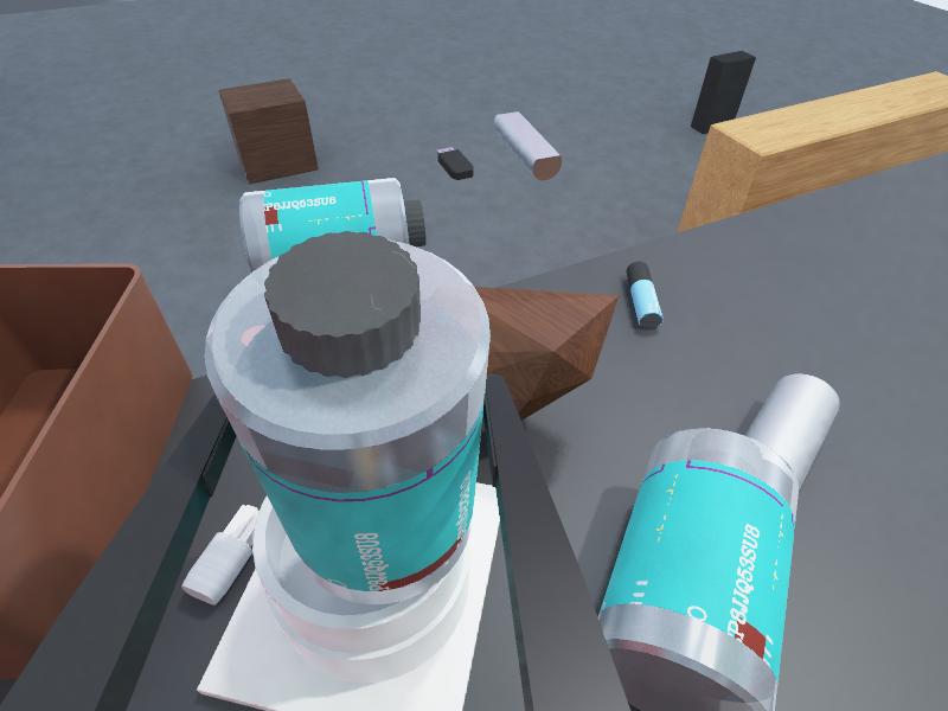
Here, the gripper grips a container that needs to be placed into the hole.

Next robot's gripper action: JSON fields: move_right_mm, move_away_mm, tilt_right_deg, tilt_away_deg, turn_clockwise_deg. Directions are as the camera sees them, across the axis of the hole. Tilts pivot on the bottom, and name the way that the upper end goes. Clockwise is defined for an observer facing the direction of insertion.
{"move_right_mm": -8.2, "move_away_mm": 6.3, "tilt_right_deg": 0, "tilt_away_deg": 5, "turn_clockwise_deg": 0}
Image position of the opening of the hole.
(360, 520)
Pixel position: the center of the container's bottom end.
(384, 514)
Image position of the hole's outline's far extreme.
(344, 447)
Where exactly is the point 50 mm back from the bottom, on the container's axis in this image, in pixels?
(370, 435)
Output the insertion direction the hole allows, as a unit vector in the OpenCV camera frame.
[-0.01, 0.69, 0.72]
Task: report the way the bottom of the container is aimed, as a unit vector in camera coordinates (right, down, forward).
[-0.04, 0.63, 0.77]
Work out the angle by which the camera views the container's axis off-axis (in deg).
25 deg
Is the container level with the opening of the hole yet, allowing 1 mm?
No
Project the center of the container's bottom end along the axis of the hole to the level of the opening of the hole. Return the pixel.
(387, 529)
